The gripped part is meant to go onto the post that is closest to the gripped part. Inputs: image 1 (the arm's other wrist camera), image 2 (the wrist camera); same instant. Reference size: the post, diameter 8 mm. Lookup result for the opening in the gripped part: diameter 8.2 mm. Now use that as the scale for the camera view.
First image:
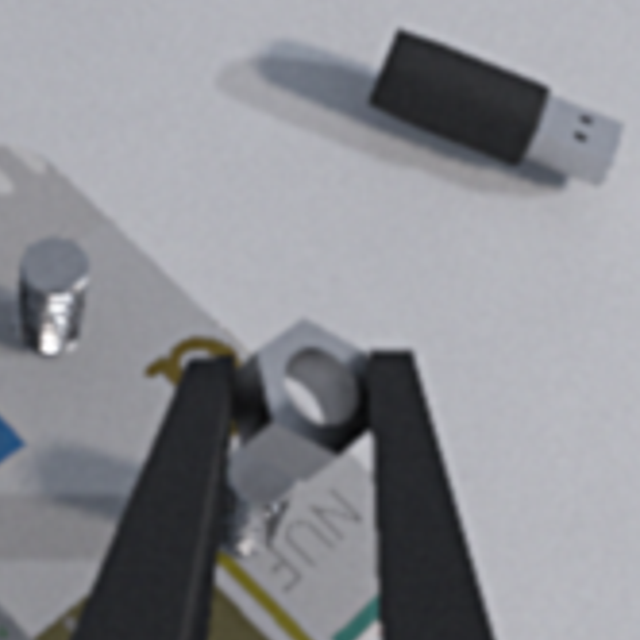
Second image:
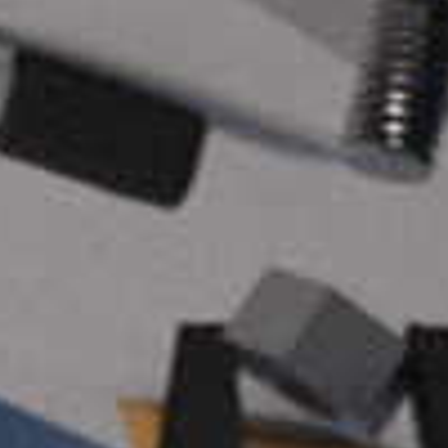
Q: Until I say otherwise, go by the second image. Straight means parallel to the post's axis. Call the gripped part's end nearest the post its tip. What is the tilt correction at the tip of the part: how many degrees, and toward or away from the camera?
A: 2° toward the camera

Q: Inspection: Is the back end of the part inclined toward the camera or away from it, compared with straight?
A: The back end is inclined 2° toward the camera.

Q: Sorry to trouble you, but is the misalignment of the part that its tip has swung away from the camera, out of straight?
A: Yes

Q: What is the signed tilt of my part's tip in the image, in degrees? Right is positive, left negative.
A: 18°

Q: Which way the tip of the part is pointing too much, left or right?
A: It points too much to the right.
